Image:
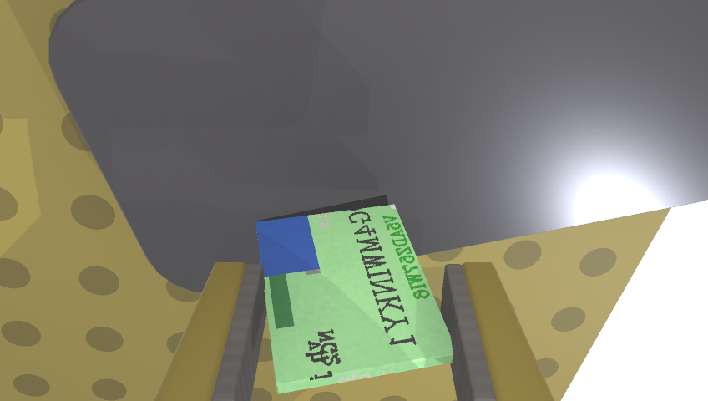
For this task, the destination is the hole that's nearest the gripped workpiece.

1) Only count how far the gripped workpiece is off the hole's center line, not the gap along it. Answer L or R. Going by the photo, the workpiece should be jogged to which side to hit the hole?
L
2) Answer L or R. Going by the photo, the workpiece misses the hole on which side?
R
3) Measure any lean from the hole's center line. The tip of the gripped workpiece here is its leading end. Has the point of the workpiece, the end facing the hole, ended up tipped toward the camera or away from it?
Toward the camera
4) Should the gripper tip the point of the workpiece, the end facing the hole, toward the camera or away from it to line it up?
Away from it
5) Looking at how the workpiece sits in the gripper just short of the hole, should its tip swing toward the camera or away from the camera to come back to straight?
Its tip should swing 4.9° away from the camera.
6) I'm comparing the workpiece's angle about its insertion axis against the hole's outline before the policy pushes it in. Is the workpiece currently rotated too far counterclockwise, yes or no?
No.
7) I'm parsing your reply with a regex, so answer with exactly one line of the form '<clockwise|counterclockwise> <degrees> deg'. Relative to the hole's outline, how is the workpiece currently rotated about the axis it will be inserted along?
clockwise 11.1 deg
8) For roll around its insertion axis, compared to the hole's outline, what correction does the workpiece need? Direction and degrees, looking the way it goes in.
Counterclockwise 11.1°
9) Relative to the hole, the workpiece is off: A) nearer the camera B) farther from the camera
A
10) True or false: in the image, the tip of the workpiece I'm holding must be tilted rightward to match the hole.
True
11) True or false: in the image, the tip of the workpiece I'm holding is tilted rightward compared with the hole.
False
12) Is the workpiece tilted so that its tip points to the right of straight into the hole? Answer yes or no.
no
